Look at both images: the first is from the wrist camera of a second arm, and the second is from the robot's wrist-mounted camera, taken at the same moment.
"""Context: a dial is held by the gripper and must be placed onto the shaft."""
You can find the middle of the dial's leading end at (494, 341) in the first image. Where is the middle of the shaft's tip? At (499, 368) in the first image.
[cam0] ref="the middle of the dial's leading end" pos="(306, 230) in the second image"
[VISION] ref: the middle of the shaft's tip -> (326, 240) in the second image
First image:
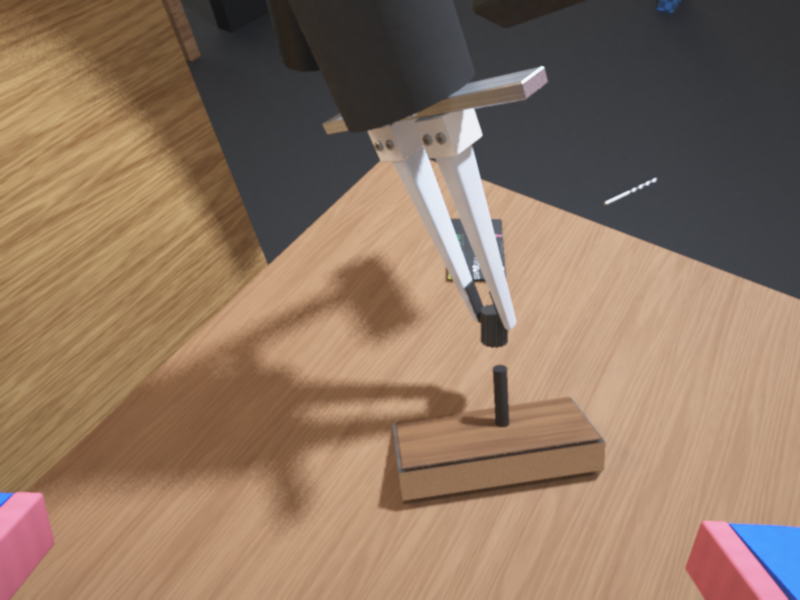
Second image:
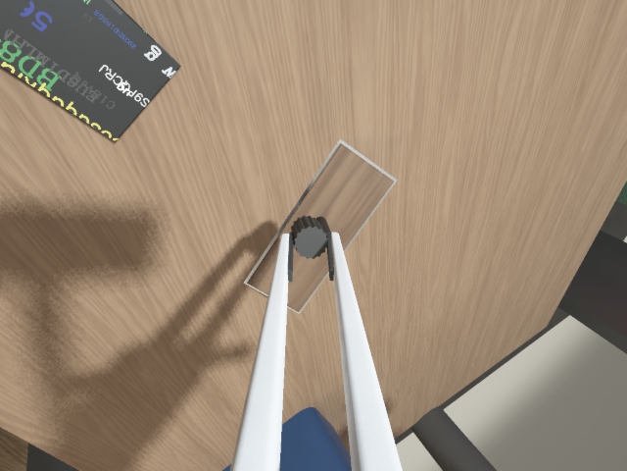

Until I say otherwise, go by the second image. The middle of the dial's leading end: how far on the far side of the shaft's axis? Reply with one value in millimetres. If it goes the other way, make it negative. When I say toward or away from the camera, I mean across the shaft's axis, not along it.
-11.4
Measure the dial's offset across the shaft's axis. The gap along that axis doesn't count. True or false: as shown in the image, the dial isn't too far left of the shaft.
False
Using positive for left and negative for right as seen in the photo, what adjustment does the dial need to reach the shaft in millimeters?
-8.8 mm
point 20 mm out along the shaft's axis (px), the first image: (498, 335)
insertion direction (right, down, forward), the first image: [0.11, 0.93, 0.36]
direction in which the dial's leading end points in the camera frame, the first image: [0.07, 0.91, 0.41]
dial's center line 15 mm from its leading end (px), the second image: (310, 239)
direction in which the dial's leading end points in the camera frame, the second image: [-0.14, -0.30, 0.94]
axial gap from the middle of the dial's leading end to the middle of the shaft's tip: 9.5 mm
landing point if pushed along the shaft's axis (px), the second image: (305, 225)
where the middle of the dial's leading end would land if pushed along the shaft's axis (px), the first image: (494, 355)
